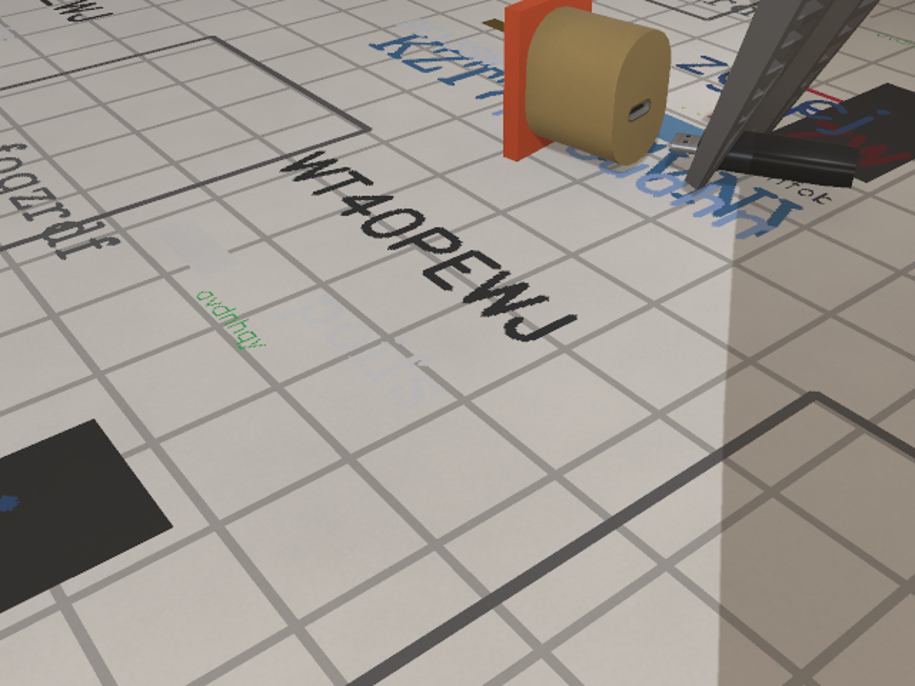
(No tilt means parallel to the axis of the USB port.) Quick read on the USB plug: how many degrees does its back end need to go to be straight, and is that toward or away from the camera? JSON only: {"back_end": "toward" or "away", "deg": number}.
{"back_end": "toward", "deg": 17}
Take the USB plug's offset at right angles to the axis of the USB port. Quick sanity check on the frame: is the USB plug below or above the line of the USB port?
Below
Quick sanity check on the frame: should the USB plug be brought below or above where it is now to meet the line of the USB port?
Above
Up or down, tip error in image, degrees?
Down 9°
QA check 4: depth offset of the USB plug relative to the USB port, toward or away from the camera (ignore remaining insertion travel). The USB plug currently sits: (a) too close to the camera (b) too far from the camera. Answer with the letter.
b
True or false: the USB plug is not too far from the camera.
False
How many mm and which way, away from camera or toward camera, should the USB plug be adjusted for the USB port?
7.0 mm toward the camera.
